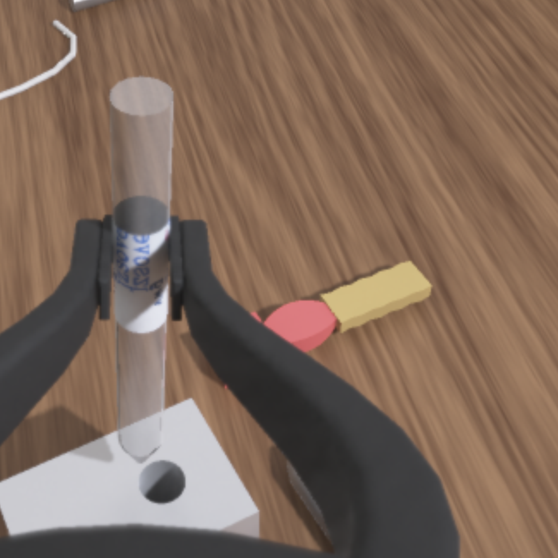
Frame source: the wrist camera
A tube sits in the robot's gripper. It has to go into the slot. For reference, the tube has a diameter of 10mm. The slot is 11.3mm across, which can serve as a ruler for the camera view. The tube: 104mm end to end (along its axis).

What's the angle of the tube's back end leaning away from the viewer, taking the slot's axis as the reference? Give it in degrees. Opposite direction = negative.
1
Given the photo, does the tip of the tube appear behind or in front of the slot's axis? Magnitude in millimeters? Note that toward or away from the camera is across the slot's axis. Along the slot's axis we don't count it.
0.8 mm behind
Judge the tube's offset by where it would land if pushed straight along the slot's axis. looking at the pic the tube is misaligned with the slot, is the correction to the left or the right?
to the right
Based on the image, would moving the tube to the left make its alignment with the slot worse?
Yes
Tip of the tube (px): [140, 458]
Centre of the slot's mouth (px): [162, 481]
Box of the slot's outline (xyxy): [138, 460, 185, 503]
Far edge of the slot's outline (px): [158, 460]
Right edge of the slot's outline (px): [185, 478]
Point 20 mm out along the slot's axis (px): [155, 436]
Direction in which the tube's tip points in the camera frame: [0.01, 0.74, 0.68]
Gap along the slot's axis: 10.4 mm
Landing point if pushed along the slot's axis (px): [144, 481]
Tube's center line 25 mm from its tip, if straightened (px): [129, 397]
